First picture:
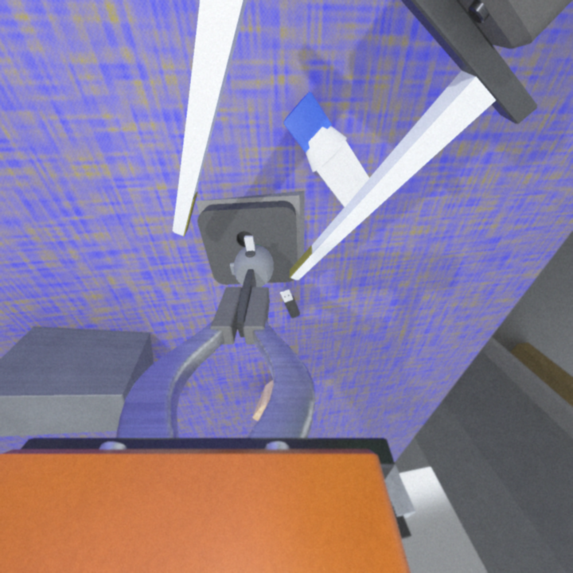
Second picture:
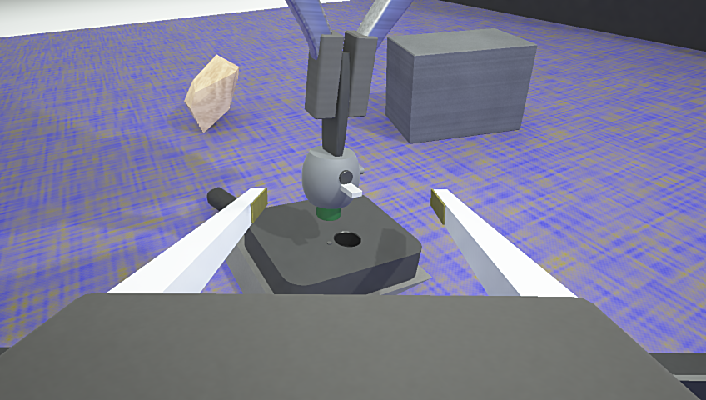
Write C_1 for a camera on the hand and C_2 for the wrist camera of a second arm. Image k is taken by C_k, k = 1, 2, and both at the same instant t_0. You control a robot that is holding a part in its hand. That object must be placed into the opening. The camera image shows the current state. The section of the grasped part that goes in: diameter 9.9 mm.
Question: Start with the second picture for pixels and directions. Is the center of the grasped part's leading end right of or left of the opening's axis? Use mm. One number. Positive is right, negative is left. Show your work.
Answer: Leading end at [328, 215], opening at [347, 238]
Gap along the axis ≈ 12.2 mm
Pushed straight in, it lands at [326, 240]
Its miss has a component of 21.1 px left
Scale that way ≈ 2.37 px/mm
Offset = 21.1 / 2.37 = 8.9 mm
Final answer: -8.9

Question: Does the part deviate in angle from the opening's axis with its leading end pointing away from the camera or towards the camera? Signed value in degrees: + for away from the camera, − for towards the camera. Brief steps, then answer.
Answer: If it were straight, the part would be seen about 59° from end-on
It's seen about 63° from end-on
Its back end leans 63 - 59 = 4° away from the camera, so its leading end points towards the camera
Final answer: -4

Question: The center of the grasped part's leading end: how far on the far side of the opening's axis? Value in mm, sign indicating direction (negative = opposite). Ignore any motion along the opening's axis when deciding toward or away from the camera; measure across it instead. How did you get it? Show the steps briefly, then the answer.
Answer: The second picture: leading end at [328, 215], opening at [347, 238]
The first picture: leading end at [257, 250], opening at [245, 239]
Let g be the gap along the axis, d the offset away from the second picture's camera, and s the offset to the right in the second picture
s ≈ -8.9 mm
In the second picture it looks 8.4 mm out along the axis: 0.83 g + 0.55 d + 0.02 s = 8.4
In the first picture it looks 3.9 mm out along the axis: 0.45 g + 0.89 d - 0.11 s = 3.9
Solving: g = 12.3 mm, d = -2.9 mm
Final answer: -2.9
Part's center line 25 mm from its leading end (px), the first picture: [252, 274]
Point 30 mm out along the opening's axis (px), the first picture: [237, 262]
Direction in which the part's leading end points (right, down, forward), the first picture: [0.00, -0.65, 0.76]
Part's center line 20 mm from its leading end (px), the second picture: [331, 169]
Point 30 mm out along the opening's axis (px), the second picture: [355, 175]
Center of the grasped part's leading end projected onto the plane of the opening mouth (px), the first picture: [258, 242]

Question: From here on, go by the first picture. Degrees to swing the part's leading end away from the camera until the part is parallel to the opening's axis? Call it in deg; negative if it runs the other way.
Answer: 4
